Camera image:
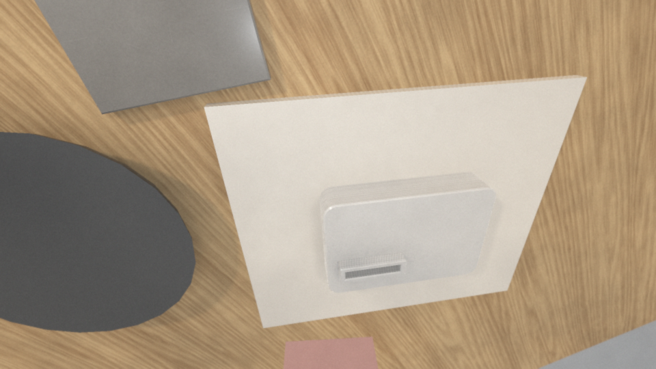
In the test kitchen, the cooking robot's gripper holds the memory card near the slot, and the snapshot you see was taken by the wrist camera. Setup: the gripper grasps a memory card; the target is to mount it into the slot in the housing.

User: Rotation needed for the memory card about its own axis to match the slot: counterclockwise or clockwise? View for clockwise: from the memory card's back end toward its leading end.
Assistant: Counterclockwise
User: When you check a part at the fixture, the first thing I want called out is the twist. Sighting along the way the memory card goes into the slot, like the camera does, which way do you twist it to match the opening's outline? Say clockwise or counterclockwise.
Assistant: counterclockwise
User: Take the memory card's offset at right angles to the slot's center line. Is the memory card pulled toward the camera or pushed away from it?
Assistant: pulled
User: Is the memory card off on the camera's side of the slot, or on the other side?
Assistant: the camera's side
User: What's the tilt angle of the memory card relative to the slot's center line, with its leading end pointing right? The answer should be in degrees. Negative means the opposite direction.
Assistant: 5
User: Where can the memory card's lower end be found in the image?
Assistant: [329, 340]
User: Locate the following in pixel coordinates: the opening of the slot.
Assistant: [373, 272]
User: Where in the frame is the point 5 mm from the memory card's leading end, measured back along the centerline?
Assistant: [330, 359]
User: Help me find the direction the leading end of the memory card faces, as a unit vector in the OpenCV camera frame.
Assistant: [-0.06, -0.51, 0.86]
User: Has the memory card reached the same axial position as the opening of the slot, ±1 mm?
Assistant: No
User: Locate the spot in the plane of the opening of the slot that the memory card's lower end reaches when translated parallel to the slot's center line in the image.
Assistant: [315, 237]
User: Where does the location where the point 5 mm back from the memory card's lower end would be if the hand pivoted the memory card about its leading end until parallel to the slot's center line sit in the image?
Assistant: [331, 358]
